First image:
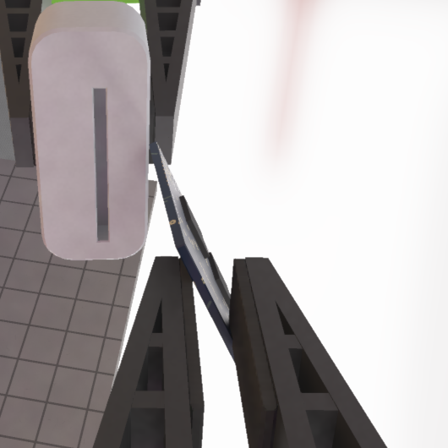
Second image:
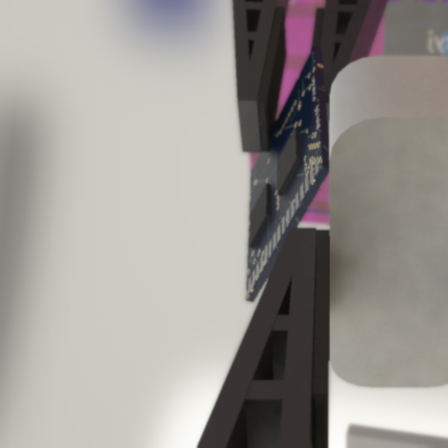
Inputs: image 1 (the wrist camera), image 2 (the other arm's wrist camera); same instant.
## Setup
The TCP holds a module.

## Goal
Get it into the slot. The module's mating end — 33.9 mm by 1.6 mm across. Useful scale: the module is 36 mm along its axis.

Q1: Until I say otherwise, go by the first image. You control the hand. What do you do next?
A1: Swing the module's tail end 3° left and 3° to the far side, pivoting on its leading end. Twist it 24° clockwise, as seen from its tail end. Move the module 16 mm left and 10 mm to the near side. Then push it straight in.
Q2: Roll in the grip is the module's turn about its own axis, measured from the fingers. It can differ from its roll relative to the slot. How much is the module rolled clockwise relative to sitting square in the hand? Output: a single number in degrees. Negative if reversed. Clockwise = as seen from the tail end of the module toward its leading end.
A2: -24
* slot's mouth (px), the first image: (101, 170)
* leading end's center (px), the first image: (185, 211)
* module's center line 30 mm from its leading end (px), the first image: (213, 301)
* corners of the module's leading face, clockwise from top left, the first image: (148, 144), (156, 140), (219, 270), (212, 273)
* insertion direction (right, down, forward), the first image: [-0.05, -0.54, 0.84]
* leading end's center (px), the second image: (285, 239)
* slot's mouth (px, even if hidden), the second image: (389, 214)
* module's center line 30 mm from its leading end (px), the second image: (284, 132)
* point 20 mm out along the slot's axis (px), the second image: (382, 142)
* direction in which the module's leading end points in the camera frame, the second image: [0.05, 0.64, -0.77]
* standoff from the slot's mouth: 3 mm
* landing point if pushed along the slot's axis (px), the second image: (284, 252)
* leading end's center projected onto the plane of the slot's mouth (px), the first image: (184, 202)
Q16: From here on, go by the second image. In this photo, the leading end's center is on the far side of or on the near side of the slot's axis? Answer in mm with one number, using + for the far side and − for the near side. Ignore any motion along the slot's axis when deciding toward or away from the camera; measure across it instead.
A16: 8
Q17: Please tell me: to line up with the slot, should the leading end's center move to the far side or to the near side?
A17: near side
